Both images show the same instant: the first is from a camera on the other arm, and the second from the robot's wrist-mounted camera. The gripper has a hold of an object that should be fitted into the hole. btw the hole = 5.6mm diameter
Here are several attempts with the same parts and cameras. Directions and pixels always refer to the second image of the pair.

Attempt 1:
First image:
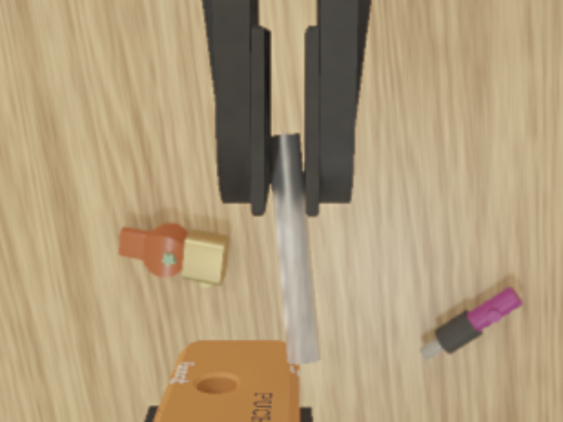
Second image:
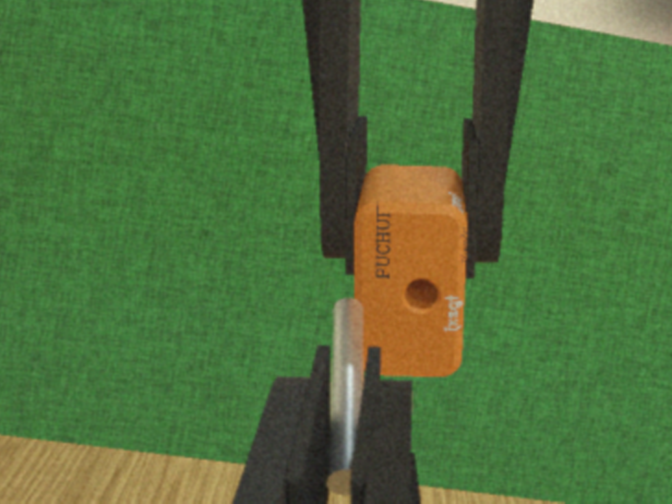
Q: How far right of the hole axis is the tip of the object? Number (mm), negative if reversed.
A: -11.8
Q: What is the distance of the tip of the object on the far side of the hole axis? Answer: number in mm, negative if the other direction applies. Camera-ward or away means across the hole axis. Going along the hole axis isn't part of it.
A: 2.1
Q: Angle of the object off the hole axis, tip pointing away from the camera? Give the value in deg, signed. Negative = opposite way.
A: -10
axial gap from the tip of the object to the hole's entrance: 2.8 mm

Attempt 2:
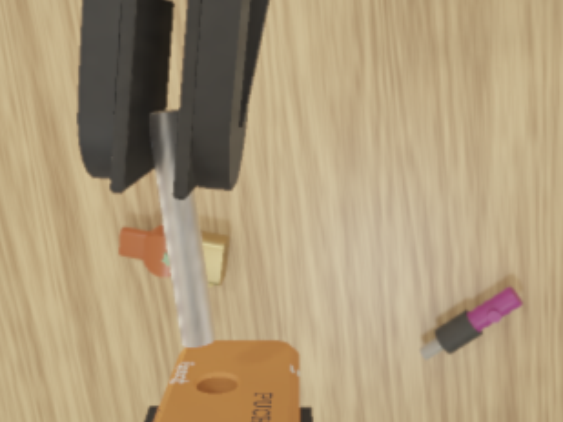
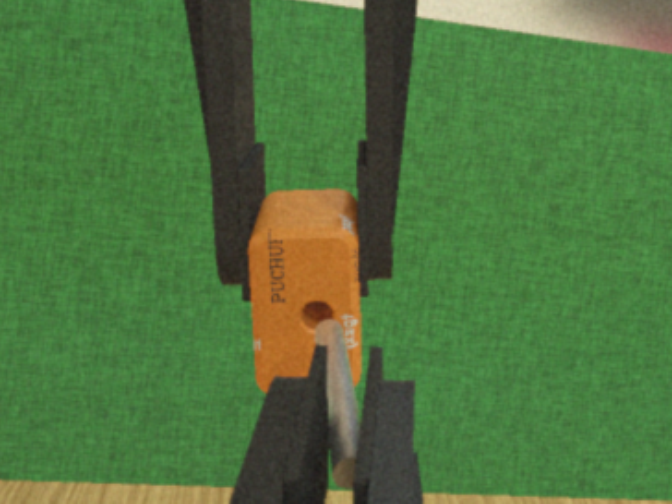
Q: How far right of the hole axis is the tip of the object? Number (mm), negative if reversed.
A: 2.2
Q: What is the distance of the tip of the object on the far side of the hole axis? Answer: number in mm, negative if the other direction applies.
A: -1.3
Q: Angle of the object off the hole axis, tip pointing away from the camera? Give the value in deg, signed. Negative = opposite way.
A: 1
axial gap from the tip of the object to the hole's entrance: 6.5 mm

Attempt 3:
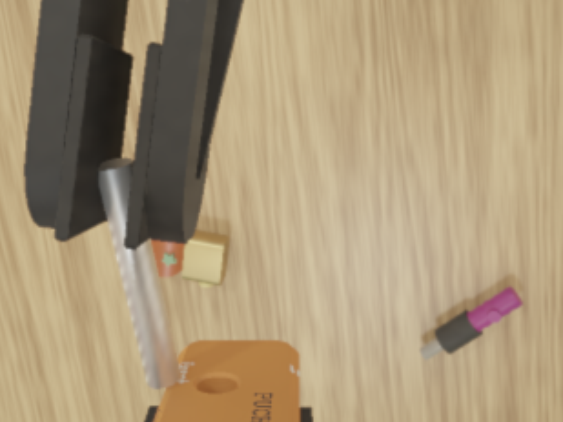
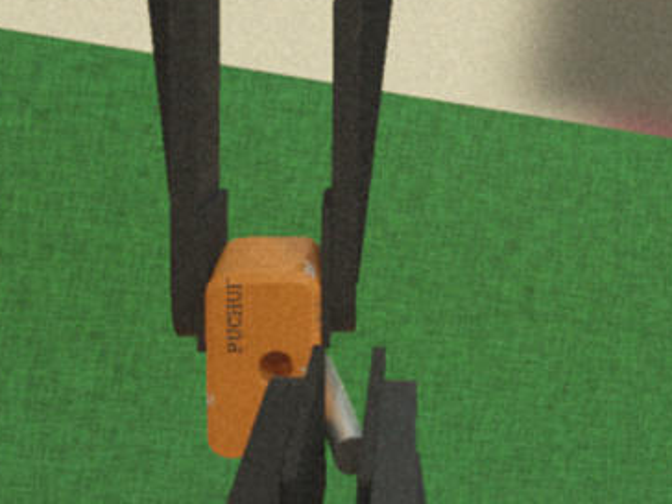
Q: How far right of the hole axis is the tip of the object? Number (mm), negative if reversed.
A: 7.2
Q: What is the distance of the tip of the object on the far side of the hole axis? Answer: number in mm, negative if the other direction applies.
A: -1.0
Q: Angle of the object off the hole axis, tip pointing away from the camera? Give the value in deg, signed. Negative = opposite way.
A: 10
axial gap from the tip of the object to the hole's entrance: 0.7 mm

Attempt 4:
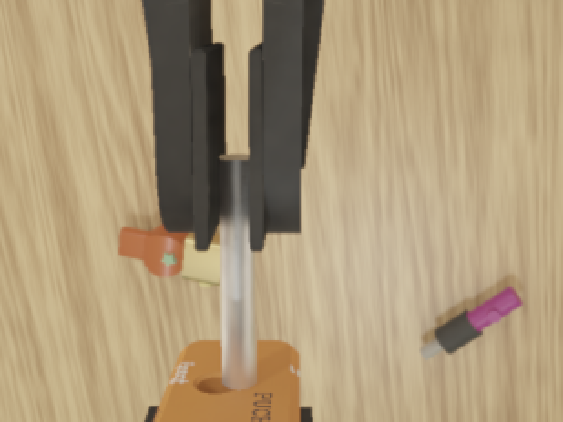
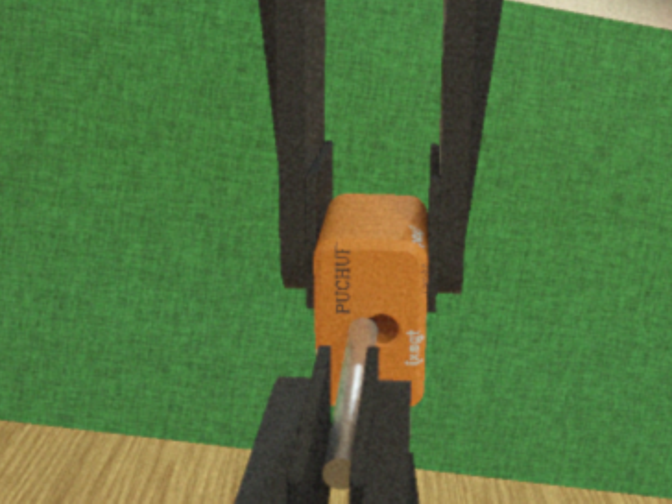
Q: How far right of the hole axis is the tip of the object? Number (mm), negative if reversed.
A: -3.1
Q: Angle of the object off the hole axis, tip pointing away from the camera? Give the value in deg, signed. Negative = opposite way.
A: 2
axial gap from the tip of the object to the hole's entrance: 0.2 mm

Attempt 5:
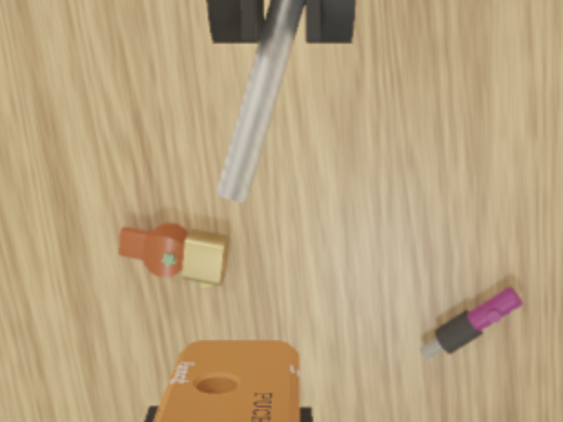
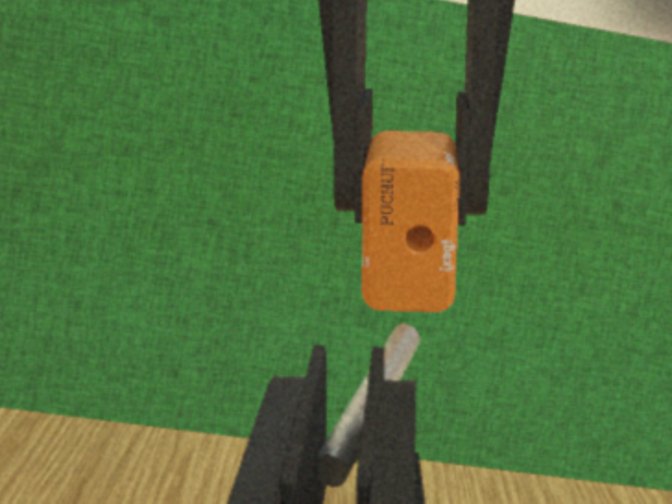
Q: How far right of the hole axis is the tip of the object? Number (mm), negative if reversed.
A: -1.7
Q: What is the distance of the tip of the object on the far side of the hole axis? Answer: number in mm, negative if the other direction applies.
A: 5.0
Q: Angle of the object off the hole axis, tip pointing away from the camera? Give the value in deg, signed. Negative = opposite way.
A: 1
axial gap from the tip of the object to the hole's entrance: 25.0 mm

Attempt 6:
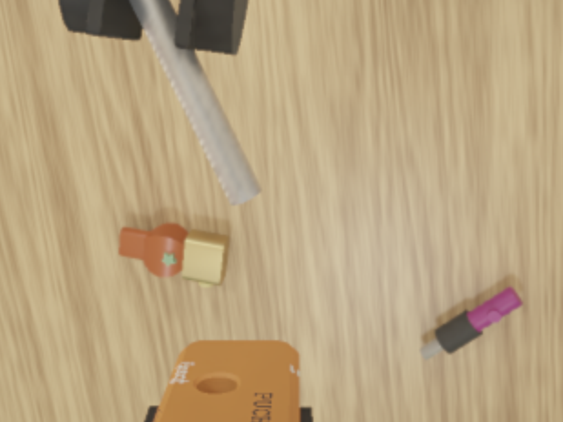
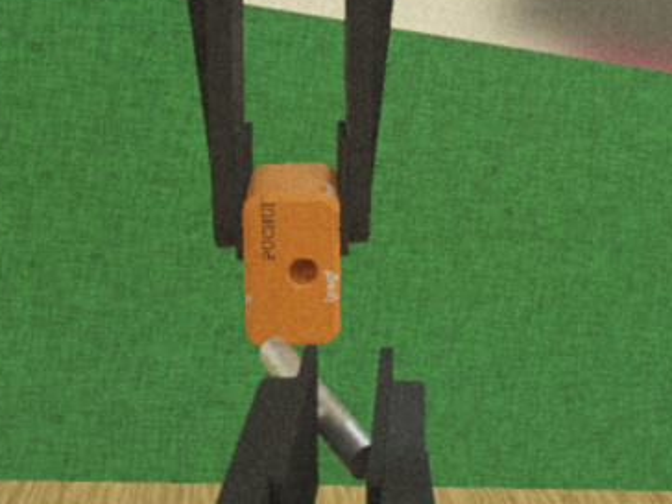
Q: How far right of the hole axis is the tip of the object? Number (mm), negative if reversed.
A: -4.2
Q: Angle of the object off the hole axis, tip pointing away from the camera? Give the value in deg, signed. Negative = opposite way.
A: 6
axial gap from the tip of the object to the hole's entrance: 25.9 mm
